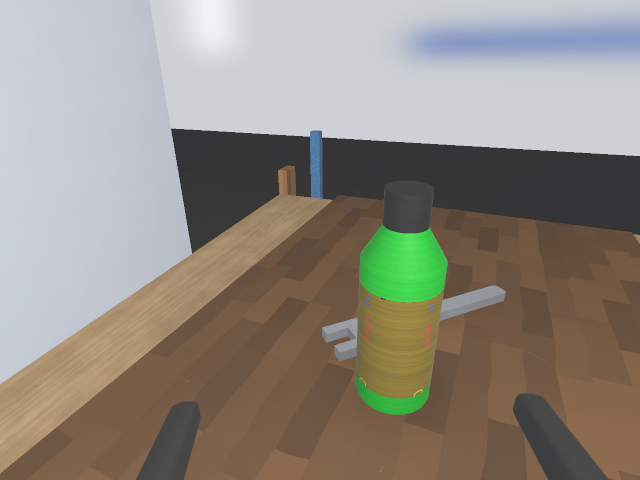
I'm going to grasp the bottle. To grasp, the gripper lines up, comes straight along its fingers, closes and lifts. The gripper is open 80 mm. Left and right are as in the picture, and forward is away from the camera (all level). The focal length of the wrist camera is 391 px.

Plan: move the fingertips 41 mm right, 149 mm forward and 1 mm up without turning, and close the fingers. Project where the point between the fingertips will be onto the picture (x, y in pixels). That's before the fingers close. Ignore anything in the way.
(404, 203)

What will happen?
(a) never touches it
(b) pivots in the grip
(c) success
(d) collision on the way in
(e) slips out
c
